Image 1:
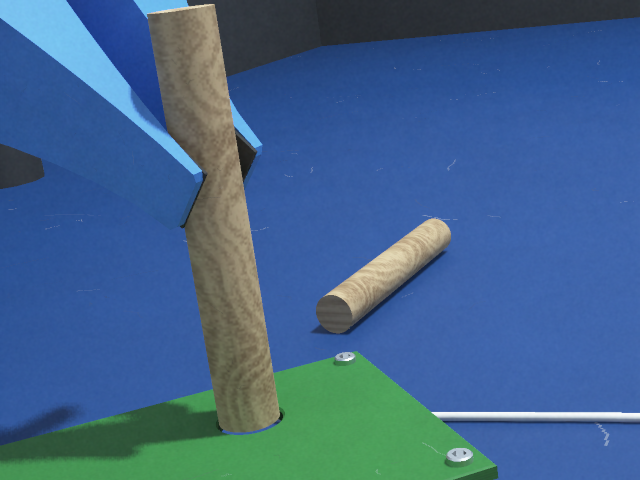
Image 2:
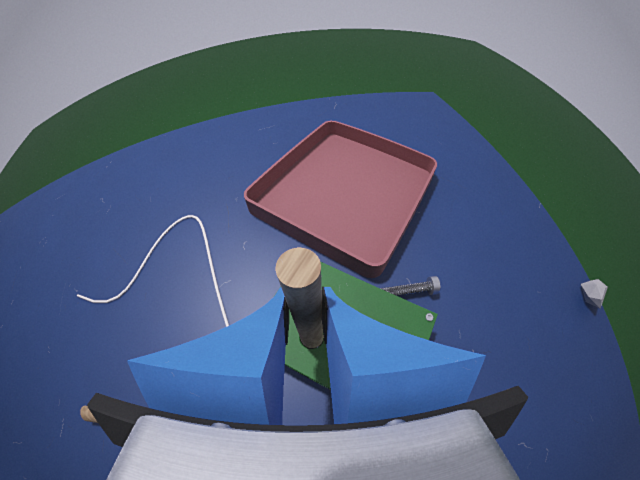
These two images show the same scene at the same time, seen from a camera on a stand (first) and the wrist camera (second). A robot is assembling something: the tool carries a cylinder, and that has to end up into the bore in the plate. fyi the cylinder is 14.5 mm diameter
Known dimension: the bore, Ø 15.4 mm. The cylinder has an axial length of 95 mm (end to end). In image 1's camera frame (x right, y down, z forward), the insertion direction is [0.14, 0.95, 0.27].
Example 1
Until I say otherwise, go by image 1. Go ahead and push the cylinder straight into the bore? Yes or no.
Yes. It's lined up and straight, so slide it straight in.
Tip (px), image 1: x=249, y=418
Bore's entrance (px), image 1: x=250, y=418
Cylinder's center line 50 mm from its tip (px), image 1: x=215, y=214
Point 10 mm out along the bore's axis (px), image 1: x=243, y=379
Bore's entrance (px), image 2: x=311, y=337
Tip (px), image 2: x=311, y=337
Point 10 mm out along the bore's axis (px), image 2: x=310, y=333
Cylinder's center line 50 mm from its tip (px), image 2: x=306, y=312
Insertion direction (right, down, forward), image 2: [0.02, 0.56, 0.83]
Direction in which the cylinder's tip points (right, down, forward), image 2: [0.02, 0.56, 0.83]
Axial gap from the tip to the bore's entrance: 0.2 mm
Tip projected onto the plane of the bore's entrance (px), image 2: x=311, y=337
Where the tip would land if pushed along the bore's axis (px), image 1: x=249, y=419
